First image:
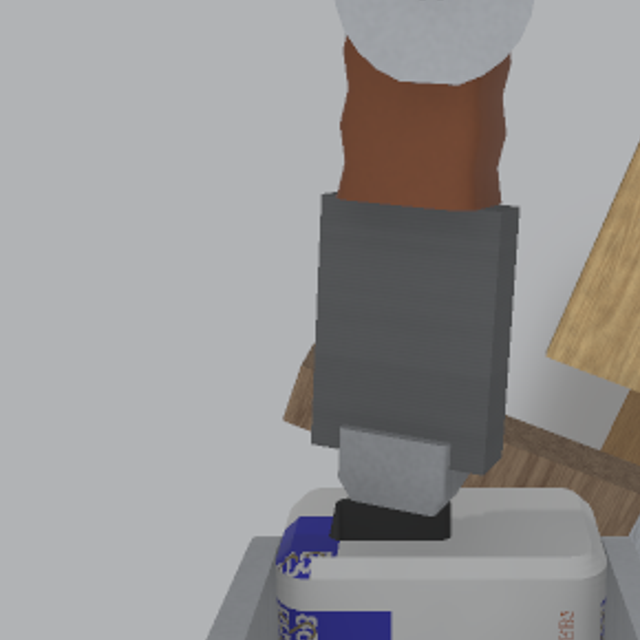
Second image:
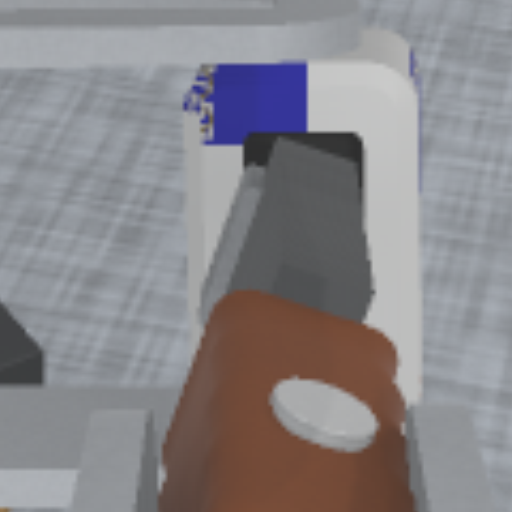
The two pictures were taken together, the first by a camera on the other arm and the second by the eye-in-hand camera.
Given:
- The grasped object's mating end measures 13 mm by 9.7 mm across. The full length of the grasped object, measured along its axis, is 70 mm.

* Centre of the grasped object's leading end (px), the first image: (403, 496)
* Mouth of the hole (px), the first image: (391, 518)
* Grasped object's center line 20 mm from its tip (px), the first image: (413, 327)
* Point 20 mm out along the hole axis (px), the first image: (390, 357)
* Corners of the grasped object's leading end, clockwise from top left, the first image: (348, 499), (375, 478), (457, 494), (433, 516)
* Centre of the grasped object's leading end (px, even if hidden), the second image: (275, 237)
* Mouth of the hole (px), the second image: (304, 208)
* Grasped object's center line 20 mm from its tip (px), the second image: (277, 328)
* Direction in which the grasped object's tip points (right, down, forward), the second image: [0.00, -0.20, 0.98]
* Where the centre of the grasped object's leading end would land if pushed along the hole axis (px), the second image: (278, 224)
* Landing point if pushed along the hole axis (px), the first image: (403, 527)
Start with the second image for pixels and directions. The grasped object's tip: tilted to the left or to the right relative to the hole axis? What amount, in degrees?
5° left
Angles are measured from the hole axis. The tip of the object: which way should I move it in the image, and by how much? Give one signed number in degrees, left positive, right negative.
-5°
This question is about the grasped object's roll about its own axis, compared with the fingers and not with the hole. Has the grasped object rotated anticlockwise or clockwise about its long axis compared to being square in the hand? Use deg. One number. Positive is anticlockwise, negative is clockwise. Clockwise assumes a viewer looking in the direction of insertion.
-20
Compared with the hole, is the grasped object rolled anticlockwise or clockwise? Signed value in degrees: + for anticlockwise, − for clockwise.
-20
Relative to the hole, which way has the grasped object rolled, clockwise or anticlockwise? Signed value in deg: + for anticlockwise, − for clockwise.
-20
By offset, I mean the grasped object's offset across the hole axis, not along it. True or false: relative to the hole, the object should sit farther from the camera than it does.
False
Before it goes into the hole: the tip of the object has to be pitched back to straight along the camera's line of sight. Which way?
Away from the lens
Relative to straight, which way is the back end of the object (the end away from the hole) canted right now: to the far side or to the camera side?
Far side
